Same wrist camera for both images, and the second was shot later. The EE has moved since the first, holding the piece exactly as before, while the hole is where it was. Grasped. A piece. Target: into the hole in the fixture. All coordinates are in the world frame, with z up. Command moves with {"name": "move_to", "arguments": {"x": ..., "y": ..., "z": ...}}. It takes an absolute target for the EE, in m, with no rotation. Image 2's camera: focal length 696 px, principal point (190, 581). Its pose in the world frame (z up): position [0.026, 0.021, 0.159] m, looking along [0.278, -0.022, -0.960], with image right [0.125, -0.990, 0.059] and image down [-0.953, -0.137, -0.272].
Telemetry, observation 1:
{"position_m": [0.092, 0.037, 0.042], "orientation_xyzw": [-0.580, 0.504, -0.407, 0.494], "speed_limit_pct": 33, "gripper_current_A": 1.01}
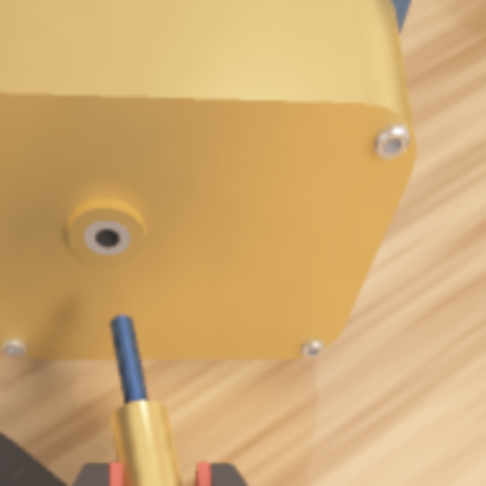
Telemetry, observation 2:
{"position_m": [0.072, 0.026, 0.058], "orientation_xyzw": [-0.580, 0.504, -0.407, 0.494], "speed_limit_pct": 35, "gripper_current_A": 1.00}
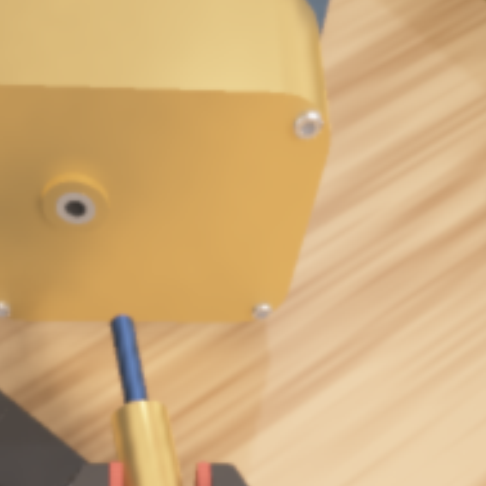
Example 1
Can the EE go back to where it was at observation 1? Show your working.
Now at [0.072, 0.026, 0.058]
Move by [0.020, 0.011, -0.016]
x: 0.072 + 0.020 = 0.092
y: 0.026 + 0.011 = 0.037
z: 0.058 - 0.016 = 0.042
Final answer: {"name": "move_to", "arguments": {"x": 0.092, "y": 0.037, "z": 0.042}}

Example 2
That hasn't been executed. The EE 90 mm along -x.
{"name": "move_to", "arguments": {"x": -0.018, "y": 0.026, "z": 0.058}}

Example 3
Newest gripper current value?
1.00 A
